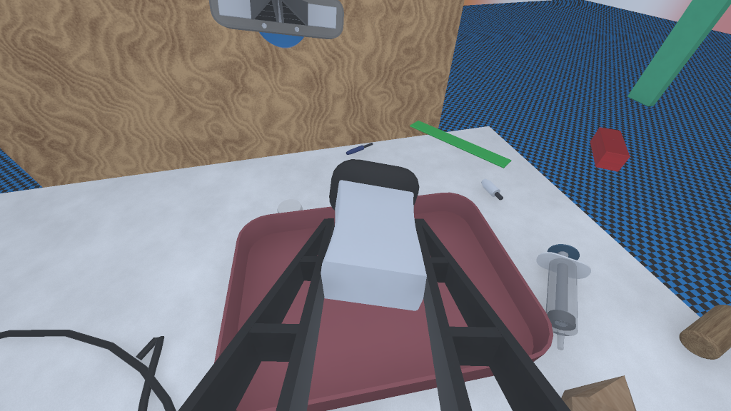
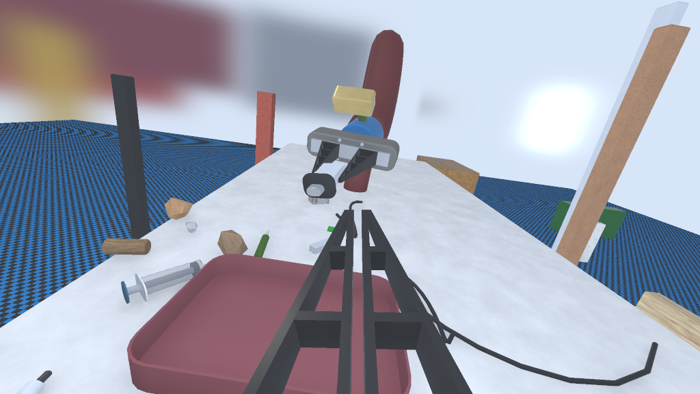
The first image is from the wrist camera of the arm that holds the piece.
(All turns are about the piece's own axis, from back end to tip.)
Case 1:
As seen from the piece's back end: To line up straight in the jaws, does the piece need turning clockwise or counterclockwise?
Counterclockwise
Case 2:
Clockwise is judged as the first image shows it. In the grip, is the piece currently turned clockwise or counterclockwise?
Clockwise
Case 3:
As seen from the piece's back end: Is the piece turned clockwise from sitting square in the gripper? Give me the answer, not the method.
Yes
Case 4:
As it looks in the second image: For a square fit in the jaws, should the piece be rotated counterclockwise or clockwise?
Clockwise
